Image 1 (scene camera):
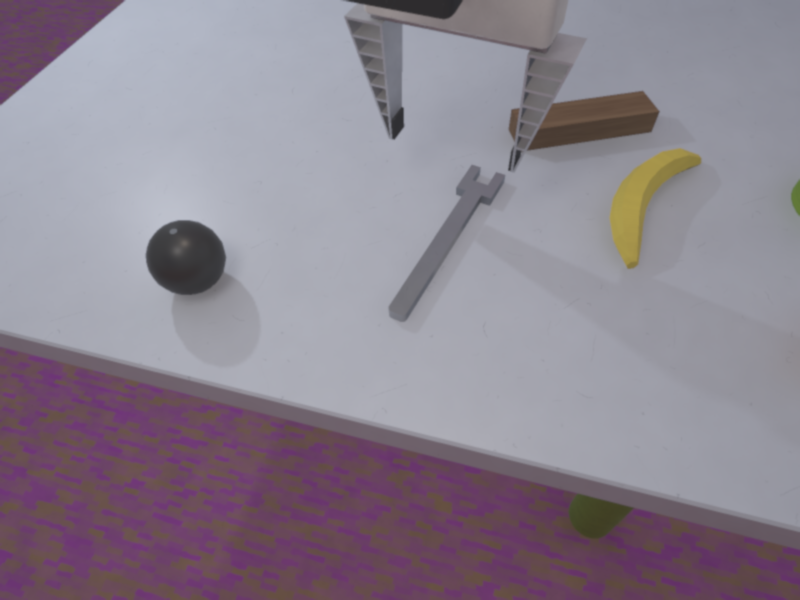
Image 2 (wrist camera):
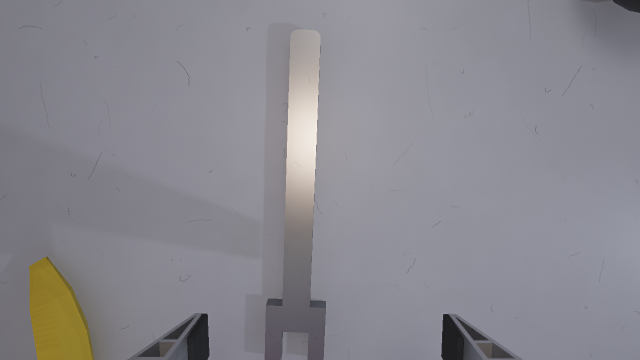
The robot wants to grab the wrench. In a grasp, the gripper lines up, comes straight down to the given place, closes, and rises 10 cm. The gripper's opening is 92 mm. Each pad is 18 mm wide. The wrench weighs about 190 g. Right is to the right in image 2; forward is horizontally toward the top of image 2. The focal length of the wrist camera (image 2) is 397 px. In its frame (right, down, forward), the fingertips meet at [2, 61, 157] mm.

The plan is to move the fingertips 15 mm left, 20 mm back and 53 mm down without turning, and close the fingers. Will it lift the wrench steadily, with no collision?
Yes.

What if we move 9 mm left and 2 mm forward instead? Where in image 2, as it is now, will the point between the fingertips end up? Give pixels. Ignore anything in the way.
[301, 330]

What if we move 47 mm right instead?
[443, 335]

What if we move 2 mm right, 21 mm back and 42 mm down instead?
[327, 329]

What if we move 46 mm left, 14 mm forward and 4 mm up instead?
[203, 304]
